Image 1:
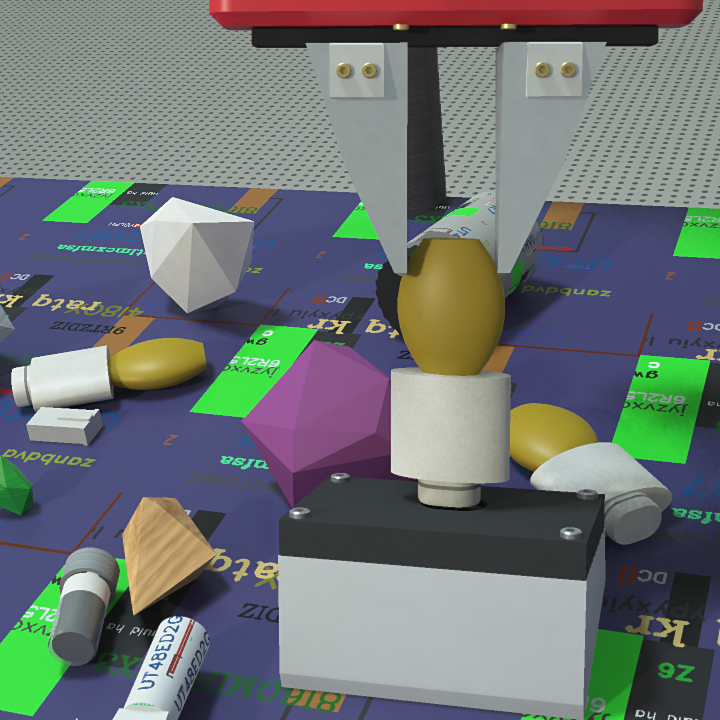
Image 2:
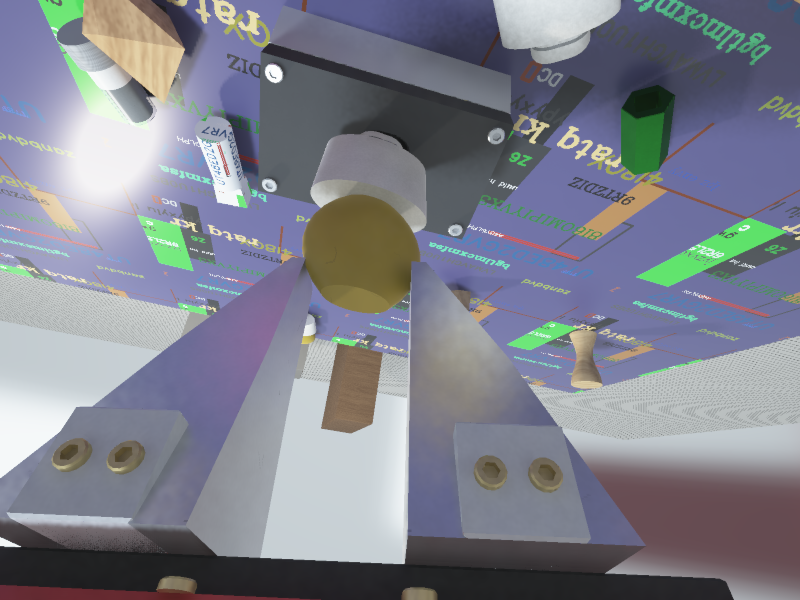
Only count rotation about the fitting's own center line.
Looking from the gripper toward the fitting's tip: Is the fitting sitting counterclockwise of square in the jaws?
no

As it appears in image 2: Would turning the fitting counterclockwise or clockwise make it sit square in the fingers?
counterclockwise

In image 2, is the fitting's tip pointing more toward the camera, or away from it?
away

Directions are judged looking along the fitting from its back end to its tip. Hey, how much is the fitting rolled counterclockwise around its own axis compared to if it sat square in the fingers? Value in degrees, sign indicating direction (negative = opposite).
-17
